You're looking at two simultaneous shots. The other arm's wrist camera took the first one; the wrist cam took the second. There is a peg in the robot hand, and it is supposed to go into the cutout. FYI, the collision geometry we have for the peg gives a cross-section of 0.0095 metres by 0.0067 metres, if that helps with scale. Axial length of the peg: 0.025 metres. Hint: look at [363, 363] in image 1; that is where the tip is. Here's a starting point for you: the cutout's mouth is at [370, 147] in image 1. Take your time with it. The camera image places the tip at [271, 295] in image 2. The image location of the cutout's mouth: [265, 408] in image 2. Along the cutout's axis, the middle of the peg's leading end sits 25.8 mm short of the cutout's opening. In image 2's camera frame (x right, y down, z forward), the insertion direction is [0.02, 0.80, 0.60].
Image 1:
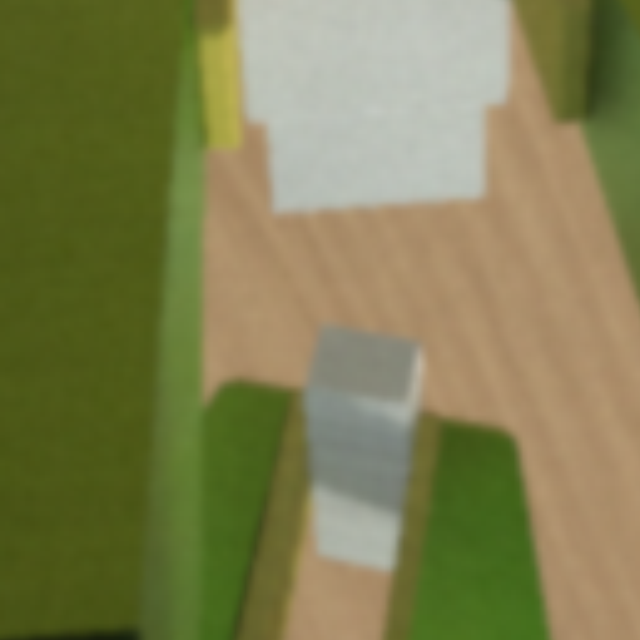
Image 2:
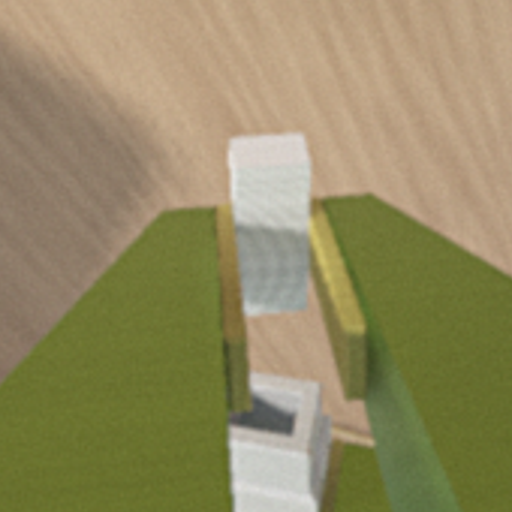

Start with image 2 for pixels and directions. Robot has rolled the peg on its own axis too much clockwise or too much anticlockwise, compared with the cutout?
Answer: anticlockwise
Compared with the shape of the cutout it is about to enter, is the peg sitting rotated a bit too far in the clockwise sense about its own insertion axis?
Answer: No
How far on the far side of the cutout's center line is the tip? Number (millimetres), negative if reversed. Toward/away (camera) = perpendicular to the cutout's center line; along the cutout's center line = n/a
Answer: 0.8
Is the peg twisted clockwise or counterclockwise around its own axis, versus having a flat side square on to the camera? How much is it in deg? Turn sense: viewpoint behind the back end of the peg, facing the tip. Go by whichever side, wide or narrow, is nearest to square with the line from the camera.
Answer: Counterclockwise, 5 deg
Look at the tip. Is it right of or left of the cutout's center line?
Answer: Right
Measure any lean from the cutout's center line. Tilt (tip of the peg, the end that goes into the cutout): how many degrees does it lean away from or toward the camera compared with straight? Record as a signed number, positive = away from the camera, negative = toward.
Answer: -4°
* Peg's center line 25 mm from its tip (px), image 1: [372, 530]
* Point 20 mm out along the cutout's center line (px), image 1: [376, 324]
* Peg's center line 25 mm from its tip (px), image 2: [269, 151]
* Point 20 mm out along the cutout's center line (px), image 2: [262, 327]
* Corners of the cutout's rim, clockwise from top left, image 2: [238, 383], [301, 394], [292, 435], [227, 424]
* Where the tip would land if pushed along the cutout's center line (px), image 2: [273, 404]
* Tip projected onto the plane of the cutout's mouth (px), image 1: [354, 139]
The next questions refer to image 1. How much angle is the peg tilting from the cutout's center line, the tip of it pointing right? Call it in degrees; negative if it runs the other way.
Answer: 0
